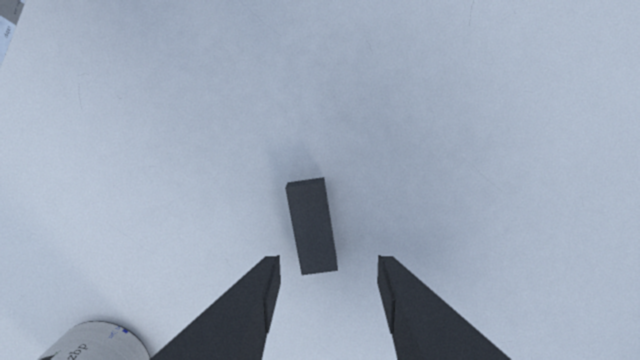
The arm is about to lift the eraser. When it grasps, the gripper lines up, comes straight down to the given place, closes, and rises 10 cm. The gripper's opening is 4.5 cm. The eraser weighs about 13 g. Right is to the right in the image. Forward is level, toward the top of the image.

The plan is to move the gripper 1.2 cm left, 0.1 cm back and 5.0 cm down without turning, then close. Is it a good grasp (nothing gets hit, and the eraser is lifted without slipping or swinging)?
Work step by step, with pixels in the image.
Open fingertips: (271, 227) and (344, 227)
Their height above the table: 0.7 cm
Way in: clear.
The fingers overlap it by 0.5 cm from their tips.
Width at the pads: 2.3 cm
Once gripped, the pads press on it head-on.
Weight: about 13 g
Center of mass: (312, 226), 0.0 cm horizontally from the middle of where it's gripped
The pads can hold that.
Answer: Yes
